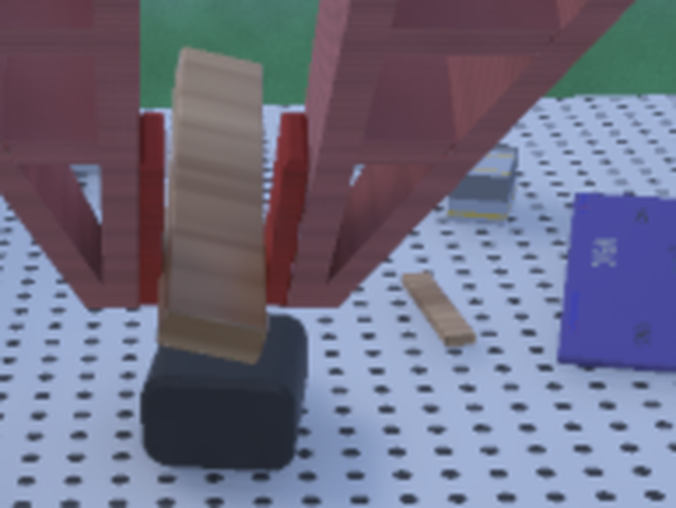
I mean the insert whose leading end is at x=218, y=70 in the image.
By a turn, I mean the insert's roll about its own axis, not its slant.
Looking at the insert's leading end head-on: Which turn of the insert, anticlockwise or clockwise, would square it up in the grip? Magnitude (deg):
12° clockwise

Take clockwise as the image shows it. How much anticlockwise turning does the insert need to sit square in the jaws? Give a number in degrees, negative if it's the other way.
12

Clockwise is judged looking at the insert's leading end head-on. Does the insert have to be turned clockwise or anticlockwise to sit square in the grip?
Clockwise
